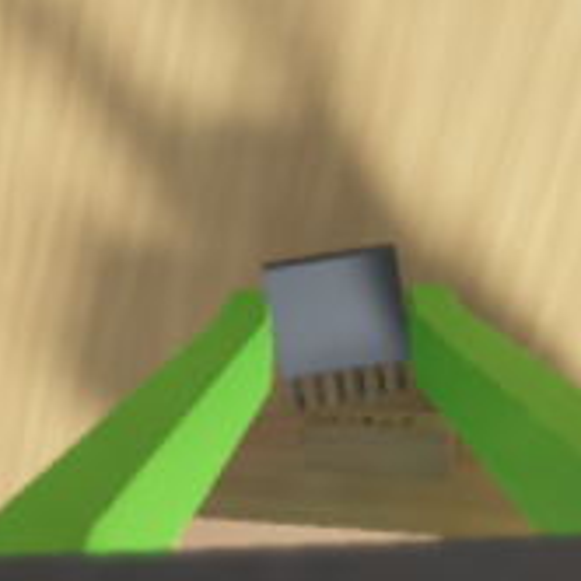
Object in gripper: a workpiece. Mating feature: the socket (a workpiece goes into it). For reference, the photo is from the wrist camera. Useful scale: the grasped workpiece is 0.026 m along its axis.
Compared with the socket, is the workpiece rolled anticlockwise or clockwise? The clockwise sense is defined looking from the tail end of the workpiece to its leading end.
anticlockwise
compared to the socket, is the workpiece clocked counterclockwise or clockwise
counterclockwise
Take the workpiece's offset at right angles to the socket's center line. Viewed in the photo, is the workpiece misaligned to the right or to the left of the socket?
Left
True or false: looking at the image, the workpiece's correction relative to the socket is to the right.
True
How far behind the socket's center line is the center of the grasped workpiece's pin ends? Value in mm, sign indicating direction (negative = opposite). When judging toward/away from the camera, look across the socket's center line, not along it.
1.0
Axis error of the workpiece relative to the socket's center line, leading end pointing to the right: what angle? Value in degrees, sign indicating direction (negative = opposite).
6
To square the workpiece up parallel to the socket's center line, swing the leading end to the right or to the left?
left
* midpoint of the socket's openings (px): (378, 420)
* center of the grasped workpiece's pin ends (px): (352, 399)
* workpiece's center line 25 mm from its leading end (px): (329, 258)
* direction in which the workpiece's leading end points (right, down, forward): [0.16, 0.96, 0.25]
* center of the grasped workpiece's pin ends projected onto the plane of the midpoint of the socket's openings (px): (353, 419)
